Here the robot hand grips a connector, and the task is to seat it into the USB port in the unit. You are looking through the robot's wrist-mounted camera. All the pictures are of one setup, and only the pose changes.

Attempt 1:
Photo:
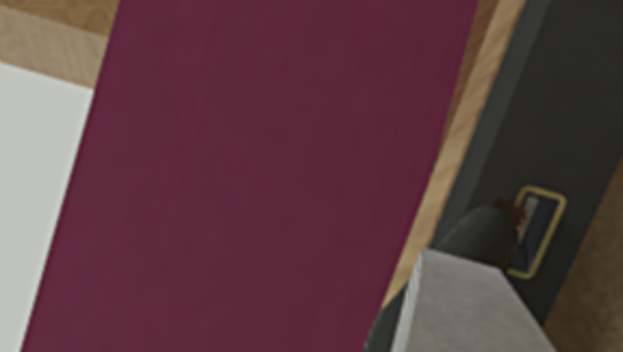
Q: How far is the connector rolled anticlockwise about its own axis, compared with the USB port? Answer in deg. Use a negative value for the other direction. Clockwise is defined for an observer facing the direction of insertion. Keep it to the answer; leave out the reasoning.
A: 0

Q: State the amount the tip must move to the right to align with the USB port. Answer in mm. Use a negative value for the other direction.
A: 4

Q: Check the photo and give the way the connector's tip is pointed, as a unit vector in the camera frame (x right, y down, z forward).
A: [0.27, -0.34, 0.90]

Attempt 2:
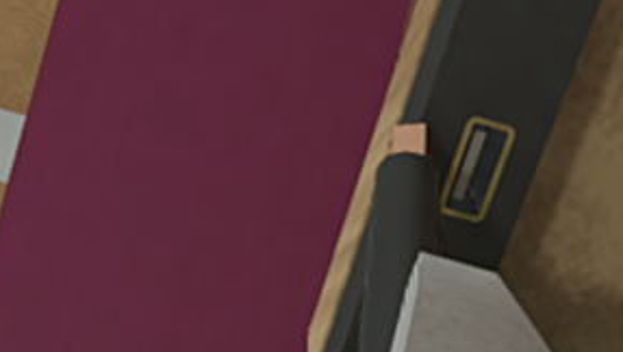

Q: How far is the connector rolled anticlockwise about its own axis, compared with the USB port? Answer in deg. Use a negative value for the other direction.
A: 23

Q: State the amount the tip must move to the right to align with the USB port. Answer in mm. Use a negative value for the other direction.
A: 8

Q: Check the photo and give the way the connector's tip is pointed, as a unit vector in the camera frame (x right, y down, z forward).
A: [0.01, -0.58, 0.82]

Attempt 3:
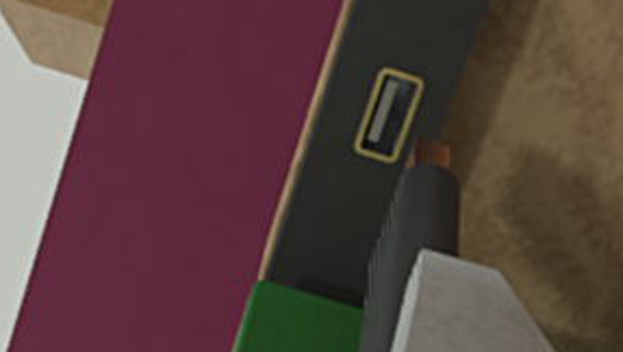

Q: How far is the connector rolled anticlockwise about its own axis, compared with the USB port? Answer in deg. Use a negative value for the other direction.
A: 0

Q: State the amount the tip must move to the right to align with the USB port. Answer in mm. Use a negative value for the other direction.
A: -5

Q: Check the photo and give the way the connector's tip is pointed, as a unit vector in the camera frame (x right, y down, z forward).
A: [0.03, -0.54, 0.84]

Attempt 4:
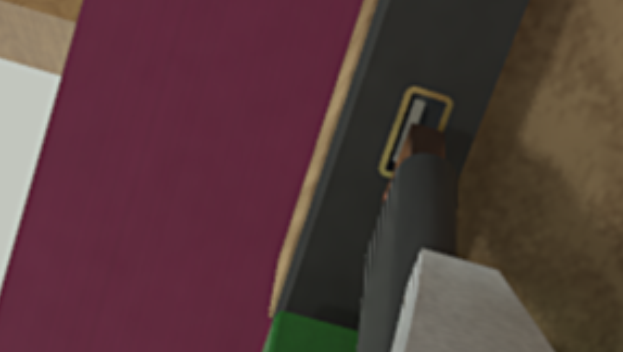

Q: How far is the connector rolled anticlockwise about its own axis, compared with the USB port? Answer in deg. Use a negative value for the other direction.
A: 0

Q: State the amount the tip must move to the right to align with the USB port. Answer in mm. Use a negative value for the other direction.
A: 0

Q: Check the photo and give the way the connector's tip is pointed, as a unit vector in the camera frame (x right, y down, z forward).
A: [0.01, -0.58, 0.82]

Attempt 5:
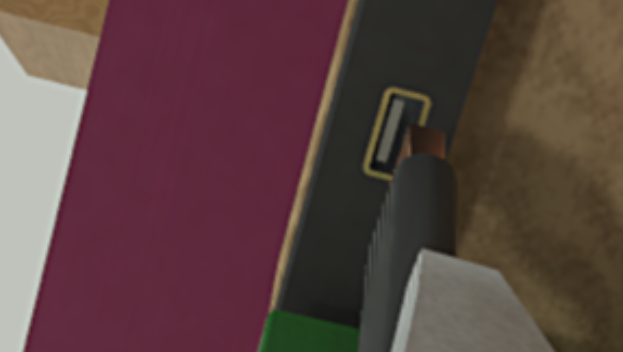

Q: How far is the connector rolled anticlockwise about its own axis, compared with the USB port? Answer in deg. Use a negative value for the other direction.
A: -1

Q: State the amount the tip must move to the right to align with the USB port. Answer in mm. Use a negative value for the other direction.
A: -3

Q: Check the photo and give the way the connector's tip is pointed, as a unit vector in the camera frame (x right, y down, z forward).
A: [0.01, -0.58, 0.82]

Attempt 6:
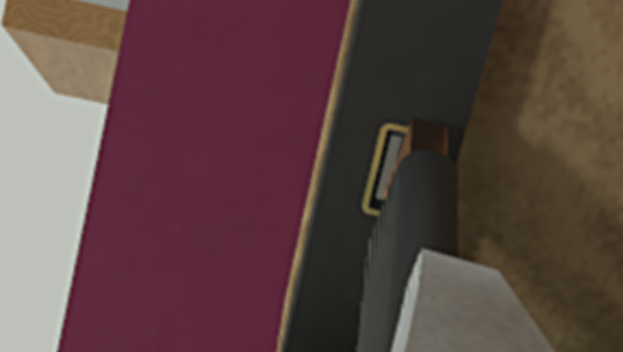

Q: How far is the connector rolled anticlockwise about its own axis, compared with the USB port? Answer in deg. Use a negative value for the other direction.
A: -5

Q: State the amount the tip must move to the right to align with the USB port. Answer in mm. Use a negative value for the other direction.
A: -2

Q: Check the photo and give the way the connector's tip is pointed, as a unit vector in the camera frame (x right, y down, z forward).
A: [0.02, -0.59, 0.80]

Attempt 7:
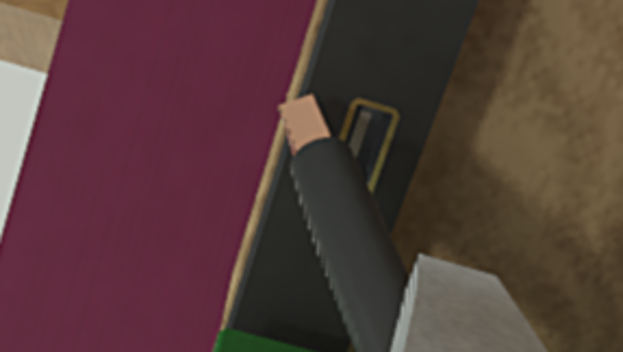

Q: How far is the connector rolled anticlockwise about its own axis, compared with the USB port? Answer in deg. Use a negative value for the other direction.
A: 30

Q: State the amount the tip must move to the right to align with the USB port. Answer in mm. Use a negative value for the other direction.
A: 7

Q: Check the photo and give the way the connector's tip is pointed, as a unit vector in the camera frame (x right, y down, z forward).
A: [-0.30, -0.66, 0.69]

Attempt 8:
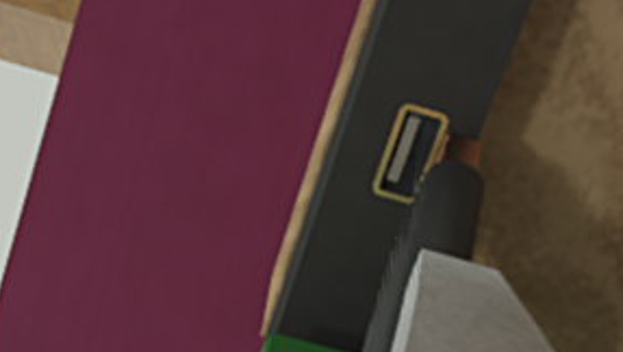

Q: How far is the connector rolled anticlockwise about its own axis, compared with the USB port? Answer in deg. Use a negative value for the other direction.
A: -3

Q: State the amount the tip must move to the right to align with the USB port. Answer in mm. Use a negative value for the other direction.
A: -5

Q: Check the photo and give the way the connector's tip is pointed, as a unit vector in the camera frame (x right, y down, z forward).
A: [0.12, -0.55, 0.83]
